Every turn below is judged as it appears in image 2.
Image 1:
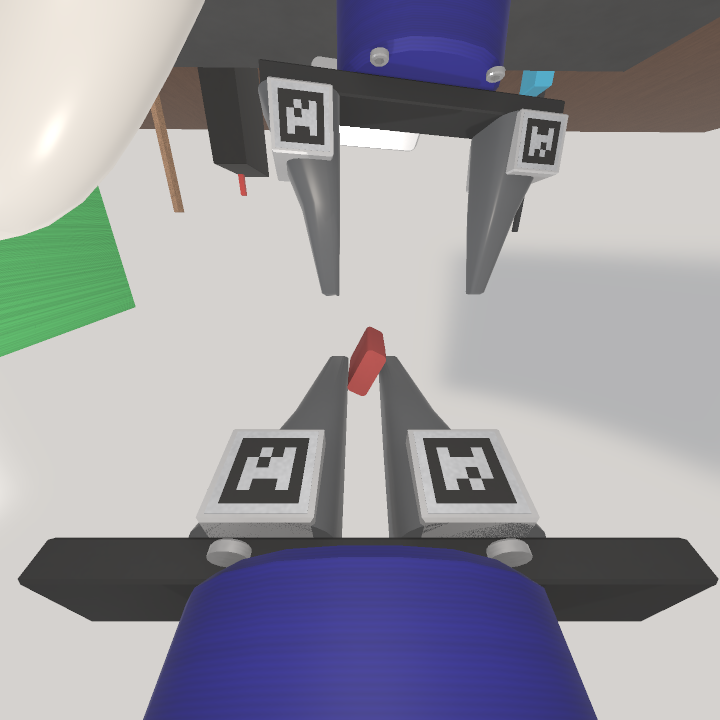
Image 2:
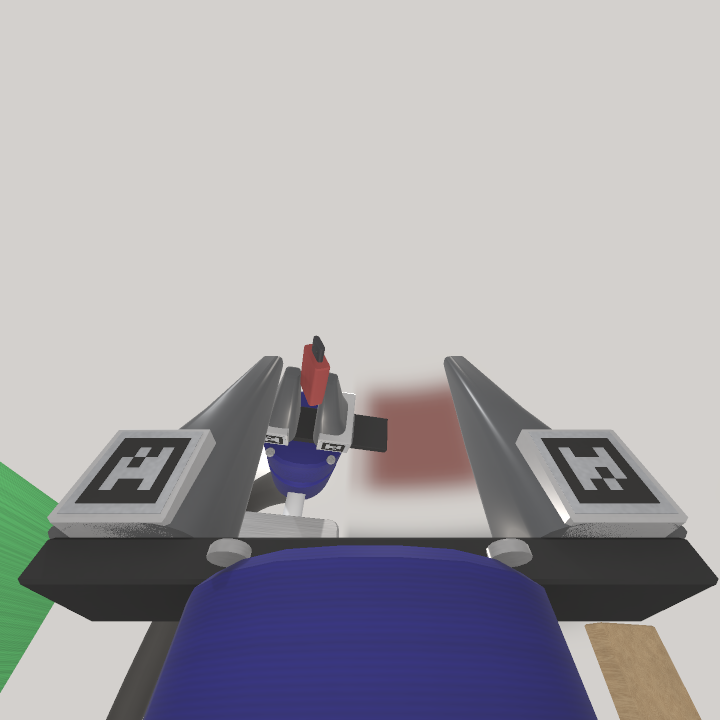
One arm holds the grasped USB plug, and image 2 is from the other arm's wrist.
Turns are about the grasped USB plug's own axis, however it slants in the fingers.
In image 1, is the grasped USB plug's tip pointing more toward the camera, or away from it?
Away
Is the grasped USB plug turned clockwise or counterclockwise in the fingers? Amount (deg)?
Counterclockwise, 27 degrees
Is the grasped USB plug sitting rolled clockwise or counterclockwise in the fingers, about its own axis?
Counterclockwise
